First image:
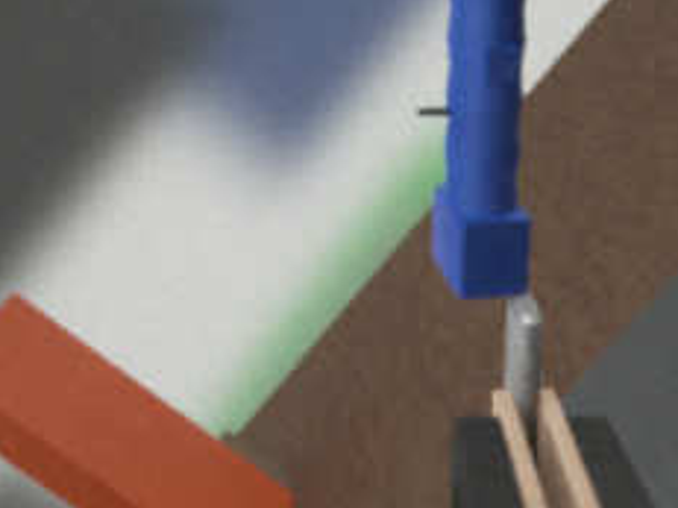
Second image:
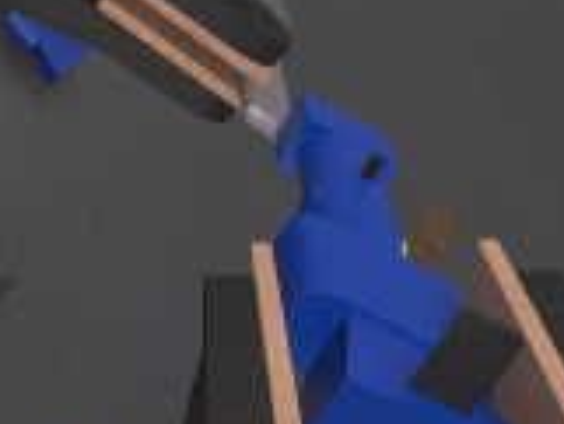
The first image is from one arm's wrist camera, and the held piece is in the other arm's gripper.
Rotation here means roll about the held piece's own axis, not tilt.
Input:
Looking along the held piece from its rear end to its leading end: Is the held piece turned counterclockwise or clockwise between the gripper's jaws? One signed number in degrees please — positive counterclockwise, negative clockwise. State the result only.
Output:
-29

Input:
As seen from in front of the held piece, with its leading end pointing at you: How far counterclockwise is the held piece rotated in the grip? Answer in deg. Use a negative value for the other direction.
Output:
29
